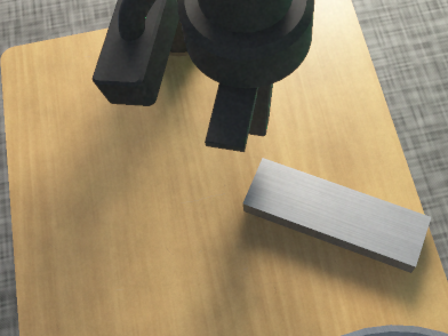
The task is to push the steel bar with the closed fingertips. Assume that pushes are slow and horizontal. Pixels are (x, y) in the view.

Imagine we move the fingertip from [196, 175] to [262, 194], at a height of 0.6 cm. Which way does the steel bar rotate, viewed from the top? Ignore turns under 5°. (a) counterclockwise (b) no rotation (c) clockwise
b
